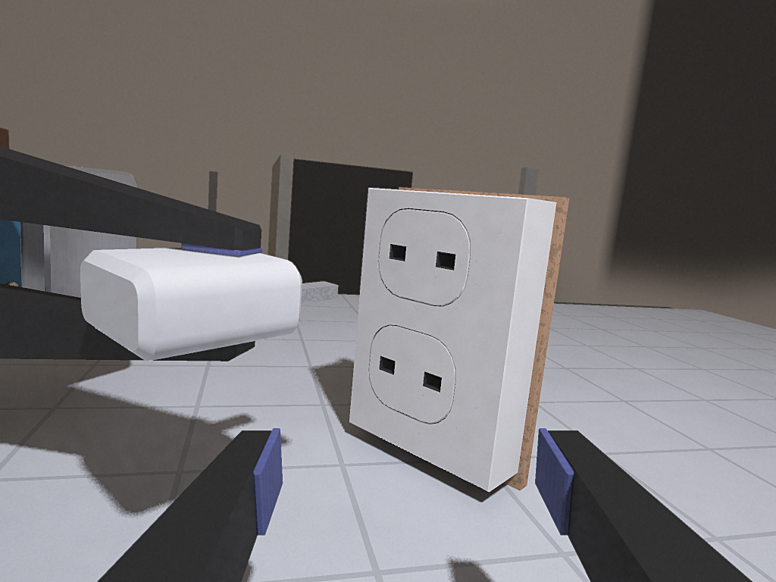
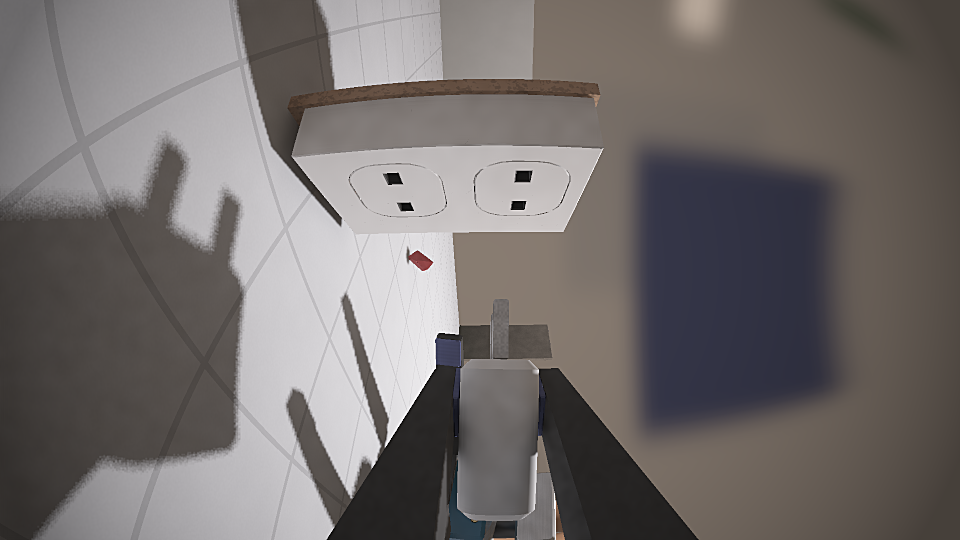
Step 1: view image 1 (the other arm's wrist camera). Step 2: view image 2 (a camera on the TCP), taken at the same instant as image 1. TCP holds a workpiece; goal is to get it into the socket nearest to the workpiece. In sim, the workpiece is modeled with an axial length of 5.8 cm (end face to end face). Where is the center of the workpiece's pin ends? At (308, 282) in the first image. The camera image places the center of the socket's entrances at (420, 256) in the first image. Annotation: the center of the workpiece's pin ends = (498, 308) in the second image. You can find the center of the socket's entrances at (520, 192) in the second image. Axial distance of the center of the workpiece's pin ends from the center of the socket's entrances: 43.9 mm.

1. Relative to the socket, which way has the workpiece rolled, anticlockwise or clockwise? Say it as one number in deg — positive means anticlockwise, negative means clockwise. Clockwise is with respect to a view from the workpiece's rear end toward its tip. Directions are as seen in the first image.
-1
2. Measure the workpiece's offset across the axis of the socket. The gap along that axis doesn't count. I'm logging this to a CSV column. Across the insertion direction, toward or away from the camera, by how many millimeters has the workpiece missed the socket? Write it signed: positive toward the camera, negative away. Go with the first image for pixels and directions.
-10.3
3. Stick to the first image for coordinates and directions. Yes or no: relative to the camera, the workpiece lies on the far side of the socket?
Yes
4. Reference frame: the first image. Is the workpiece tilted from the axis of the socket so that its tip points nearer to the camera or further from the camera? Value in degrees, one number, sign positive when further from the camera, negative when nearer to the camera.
0
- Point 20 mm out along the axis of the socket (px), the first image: (383, 257)
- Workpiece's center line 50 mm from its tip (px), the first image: (144, 299)
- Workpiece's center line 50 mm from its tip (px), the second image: (494, 474)
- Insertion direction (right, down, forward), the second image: [0.00, -0.96, 0.28]
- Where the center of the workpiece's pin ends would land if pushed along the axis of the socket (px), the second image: (496, 179)
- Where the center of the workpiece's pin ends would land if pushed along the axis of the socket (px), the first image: (399, 276)
